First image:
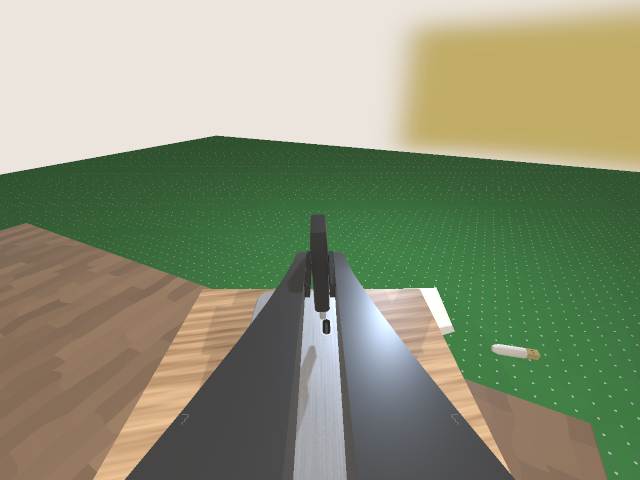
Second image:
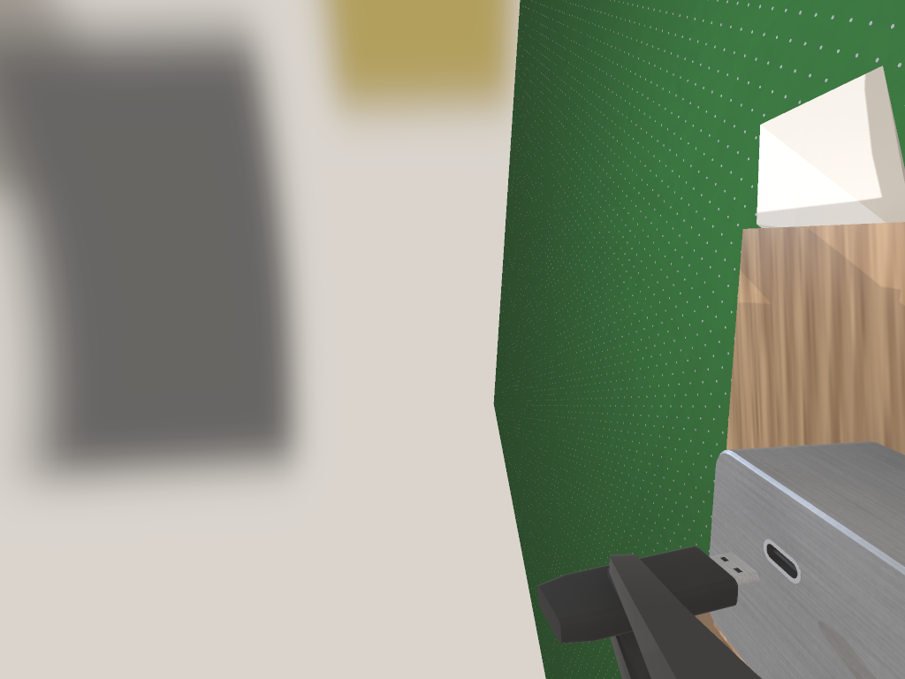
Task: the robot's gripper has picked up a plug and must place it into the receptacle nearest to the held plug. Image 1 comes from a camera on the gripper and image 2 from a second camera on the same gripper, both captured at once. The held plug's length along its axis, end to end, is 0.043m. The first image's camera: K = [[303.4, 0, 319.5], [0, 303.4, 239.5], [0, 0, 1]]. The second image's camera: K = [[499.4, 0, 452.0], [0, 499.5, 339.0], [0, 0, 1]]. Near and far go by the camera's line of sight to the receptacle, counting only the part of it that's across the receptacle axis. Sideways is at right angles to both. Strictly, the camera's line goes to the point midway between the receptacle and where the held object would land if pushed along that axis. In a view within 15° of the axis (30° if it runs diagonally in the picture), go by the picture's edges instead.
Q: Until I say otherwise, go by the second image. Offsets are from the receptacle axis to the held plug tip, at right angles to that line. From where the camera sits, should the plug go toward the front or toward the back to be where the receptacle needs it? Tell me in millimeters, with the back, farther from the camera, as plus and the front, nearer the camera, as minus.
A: -1.7 mm
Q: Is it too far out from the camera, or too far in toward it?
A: Too far out from the camera, 1.7 mm.
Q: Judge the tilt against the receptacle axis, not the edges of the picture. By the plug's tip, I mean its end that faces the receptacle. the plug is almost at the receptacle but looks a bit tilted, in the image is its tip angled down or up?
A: its tip is angled up.
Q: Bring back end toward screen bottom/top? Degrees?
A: Toward screen top, 7°
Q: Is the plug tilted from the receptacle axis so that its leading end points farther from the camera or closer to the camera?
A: Farther
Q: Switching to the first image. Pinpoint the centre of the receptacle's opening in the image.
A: (326, 326)
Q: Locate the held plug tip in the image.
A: (322, 312)
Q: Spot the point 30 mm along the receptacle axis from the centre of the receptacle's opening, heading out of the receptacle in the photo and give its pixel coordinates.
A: (327, 264)
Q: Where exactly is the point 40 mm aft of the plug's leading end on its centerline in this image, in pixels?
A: (318, 230)
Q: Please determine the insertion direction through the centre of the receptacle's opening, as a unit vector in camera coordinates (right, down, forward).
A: [0.00, 0.89, 0.45]
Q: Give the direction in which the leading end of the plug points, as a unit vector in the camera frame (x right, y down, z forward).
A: [0.04, 0.81, 0.58]
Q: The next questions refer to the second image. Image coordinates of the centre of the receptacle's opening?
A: (781, 560)
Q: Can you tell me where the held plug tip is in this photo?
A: (744, 566)
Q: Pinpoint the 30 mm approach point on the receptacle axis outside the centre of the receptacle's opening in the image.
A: (637, 570)
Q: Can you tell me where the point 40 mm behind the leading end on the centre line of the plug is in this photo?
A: (563, 609)
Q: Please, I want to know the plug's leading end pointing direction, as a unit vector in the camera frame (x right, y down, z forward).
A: [0.97, -0.12, 0.19]
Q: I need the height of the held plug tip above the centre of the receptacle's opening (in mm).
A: 6.9 mm
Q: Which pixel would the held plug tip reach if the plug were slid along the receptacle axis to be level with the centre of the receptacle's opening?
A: (777, 564)
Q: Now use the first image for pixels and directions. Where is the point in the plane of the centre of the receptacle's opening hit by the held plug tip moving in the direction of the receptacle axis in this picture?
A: (322, 325)
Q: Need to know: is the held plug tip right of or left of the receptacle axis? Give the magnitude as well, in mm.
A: Left, 1.6 mm
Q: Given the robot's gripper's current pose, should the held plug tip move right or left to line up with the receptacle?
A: Right
